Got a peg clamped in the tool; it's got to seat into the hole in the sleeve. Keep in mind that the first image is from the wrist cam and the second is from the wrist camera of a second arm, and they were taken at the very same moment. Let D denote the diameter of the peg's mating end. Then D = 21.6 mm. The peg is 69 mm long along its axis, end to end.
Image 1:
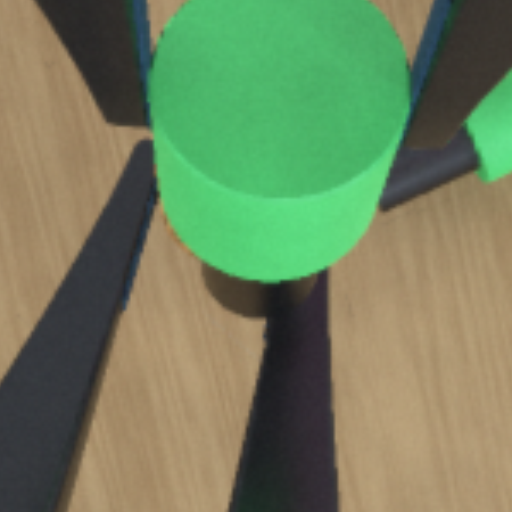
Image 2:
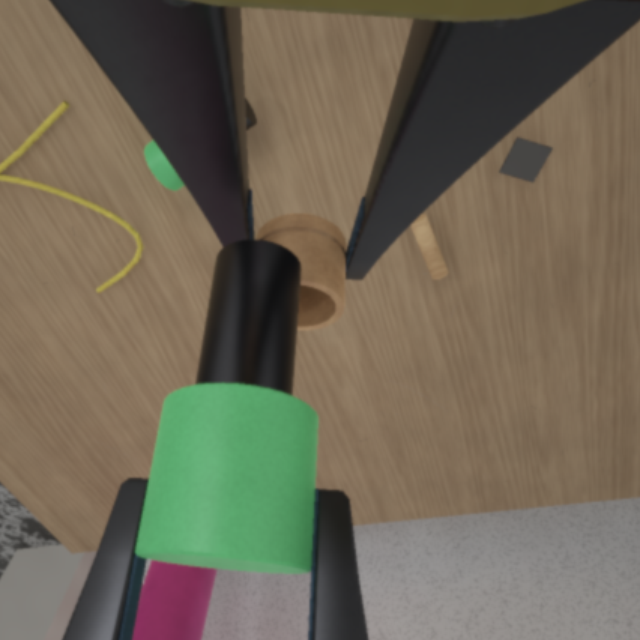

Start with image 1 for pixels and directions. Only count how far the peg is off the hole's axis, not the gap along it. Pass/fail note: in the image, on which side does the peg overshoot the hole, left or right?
Right
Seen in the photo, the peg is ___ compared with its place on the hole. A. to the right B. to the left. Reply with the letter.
A
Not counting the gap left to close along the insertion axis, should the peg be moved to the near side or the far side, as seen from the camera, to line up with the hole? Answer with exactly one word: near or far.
far
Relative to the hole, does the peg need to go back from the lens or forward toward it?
Back from the lens, 21.4 mm.
